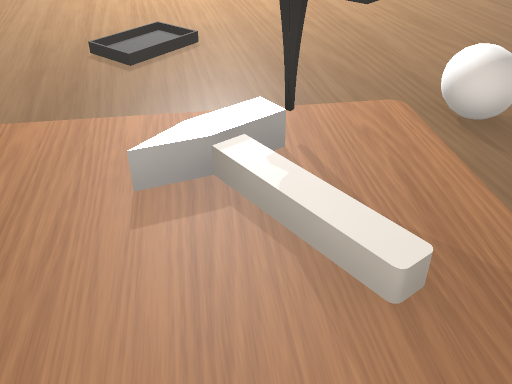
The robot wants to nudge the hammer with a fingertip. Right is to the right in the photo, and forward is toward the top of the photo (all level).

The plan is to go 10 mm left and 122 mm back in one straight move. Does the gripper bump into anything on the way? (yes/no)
yes
